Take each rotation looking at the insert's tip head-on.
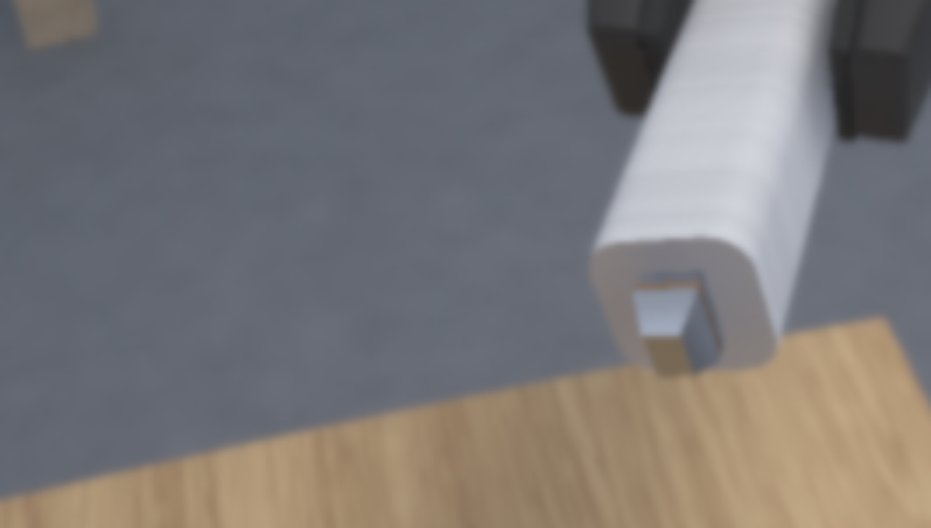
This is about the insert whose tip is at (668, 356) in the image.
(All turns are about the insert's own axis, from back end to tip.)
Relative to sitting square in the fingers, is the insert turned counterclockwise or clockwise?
Counterclockwise

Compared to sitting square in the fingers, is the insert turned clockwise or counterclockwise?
Counterclockwise

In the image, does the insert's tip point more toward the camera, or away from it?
Toward
